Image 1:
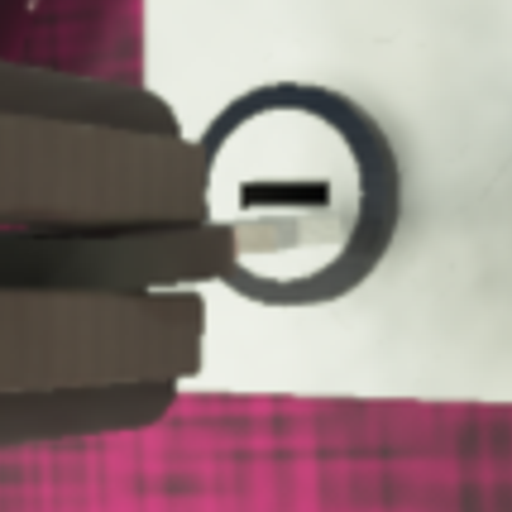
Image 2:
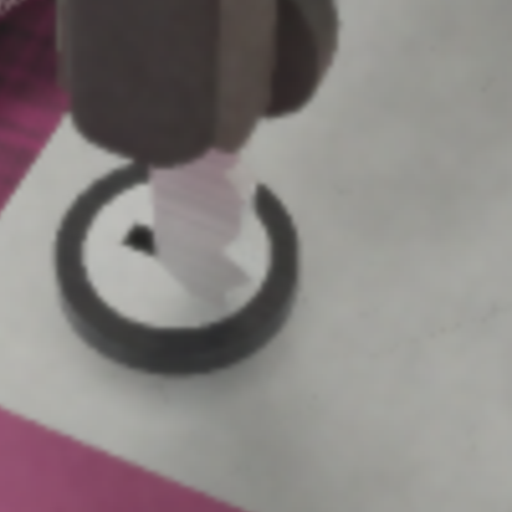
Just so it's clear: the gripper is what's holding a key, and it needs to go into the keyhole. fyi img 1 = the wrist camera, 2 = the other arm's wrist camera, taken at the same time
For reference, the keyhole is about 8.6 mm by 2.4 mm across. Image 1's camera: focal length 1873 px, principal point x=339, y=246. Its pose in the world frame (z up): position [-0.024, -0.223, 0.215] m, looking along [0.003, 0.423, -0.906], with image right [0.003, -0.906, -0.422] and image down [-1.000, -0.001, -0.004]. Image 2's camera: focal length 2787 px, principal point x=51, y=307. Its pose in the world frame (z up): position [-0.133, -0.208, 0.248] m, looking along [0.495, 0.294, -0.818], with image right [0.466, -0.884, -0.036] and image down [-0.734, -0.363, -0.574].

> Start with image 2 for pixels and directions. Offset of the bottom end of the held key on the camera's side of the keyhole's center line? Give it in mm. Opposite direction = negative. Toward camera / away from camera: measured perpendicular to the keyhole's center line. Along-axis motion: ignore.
+4
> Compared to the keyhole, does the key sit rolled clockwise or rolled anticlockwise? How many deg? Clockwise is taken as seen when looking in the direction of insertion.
0.0°
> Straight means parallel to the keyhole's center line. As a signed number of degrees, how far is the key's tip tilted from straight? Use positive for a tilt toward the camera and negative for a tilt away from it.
-3.5°
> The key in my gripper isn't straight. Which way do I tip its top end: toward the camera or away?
Away from the camera.
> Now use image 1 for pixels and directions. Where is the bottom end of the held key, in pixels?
x=324, y=227
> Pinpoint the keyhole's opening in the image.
x=283, y=194
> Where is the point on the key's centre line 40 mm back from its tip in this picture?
x=53, y=260
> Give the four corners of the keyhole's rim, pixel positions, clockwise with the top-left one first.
x=238, y=180, x=329, y=179, x=329, y=208, x=238, y=209
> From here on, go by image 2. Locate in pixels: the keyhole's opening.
x=176, y=252
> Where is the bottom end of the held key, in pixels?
x=212, y=290
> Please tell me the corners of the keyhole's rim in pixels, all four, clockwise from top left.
x=134, y=221, x=233, y=261, x=220, y=284, x=120, y=244
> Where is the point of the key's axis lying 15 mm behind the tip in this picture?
x=208, y=179
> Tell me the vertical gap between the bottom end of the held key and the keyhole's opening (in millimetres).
1 mm
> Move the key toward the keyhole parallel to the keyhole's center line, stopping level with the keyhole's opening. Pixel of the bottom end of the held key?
x=212, y=299
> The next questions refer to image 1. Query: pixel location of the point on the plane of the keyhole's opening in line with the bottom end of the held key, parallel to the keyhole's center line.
x=330, y=227
